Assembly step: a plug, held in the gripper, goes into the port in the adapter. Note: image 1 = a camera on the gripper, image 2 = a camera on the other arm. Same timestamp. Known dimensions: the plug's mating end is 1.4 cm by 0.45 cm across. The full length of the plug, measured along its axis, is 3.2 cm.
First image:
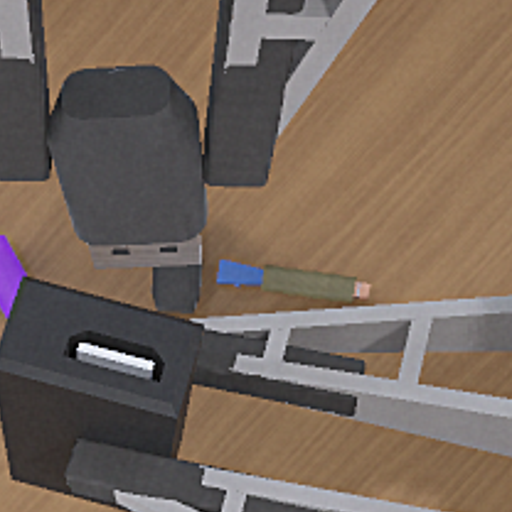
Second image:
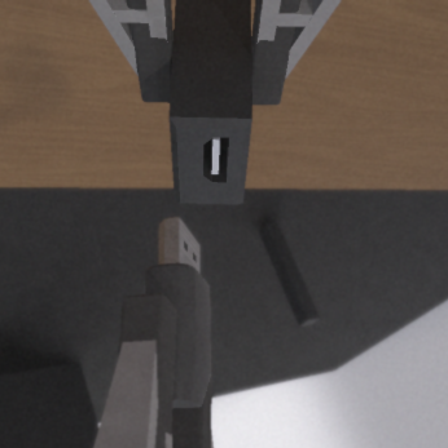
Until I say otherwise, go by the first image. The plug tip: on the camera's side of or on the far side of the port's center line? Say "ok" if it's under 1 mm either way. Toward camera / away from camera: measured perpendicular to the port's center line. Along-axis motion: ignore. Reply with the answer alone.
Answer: Far side
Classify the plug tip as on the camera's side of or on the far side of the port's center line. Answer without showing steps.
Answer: Far side
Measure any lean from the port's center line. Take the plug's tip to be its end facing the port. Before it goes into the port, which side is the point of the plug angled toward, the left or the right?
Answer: It's angled toward the right.
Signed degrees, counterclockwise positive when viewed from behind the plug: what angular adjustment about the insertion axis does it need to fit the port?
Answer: -15
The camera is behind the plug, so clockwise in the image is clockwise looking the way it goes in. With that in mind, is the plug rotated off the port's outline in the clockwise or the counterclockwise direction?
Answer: It's rotated off in the counterclockwise direction.
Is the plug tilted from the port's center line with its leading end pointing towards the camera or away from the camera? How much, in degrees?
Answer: 0°
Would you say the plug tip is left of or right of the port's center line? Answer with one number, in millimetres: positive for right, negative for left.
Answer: +3.5
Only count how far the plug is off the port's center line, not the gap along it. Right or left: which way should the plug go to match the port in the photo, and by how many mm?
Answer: Left, 3.5 mm
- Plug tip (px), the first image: [148, 252]
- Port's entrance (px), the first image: [115, 353]
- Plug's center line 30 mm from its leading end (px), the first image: [118, 105]
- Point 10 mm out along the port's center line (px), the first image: [117, 321]
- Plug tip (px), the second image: [178, 232]
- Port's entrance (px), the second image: [215, 161]
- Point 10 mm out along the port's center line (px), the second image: [214, 202]
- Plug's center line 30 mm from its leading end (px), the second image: [178, 391]
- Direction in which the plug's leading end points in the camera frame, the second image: [-0.01, -0.96, 0.27]
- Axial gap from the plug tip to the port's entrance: 18.2 mm
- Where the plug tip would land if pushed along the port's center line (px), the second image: [182, 153]
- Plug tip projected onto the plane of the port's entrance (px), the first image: [142, 317]
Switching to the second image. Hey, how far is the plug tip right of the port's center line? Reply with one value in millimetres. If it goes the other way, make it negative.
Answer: -6.8
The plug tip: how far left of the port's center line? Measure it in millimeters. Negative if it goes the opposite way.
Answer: +6.8
